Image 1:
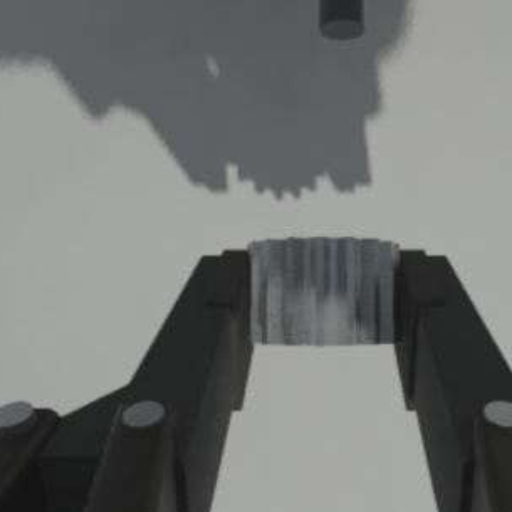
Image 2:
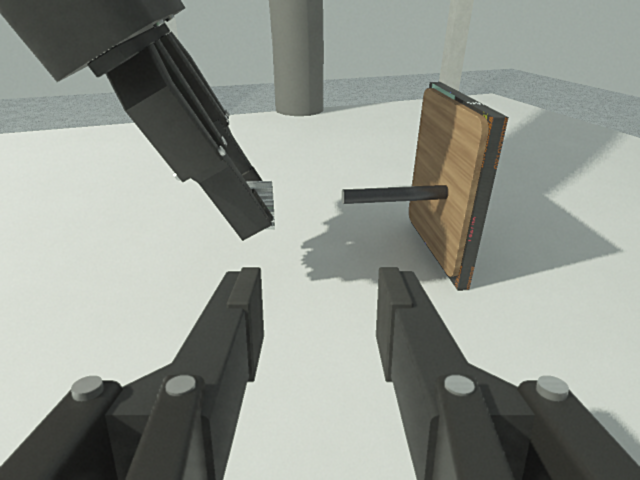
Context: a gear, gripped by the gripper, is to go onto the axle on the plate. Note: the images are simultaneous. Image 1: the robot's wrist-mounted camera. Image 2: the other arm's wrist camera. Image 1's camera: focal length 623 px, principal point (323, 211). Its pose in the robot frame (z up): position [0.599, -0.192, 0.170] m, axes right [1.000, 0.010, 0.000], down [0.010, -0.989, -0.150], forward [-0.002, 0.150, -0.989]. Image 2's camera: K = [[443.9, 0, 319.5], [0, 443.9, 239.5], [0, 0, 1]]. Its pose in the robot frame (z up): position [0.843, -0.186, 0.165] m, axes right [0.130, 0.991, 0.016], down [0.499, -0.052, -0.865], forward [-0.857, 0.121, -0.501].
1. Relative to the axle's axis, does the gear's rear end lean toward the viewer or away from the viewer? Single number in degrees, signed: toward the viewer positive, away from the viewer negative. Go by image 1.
0

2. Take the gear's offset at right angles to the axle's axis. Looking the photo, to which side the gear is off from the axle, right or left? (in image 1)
Left

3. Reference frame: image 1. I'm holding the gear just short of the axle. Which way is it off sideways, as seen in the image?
Left.

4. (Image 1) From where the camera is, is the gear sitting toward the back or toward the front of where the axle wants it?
back

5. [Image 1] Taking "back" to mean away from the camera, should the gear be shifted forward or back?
forward
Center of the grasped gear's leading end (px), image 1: (323, 244)
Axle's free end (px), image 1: (342, 30)
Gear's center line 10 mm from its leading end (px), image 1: (323, 296)
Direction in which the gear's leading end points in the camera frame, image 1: [0.00, -0.99, 0.15]
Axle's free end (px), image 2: (342, 196)
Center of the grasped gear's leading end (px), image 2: (273, 205)
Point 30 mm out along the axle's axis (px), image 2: (293, 198)
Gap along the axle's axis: 41.7 mm
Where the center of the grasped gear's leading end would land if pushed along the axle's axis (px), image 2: (341, 201)
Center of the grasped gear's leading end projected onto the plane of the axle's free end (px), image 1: (323, 41)

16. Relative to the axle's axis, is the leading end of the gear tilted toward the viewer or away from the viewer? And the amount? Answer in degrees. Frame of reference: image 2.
0 degrees
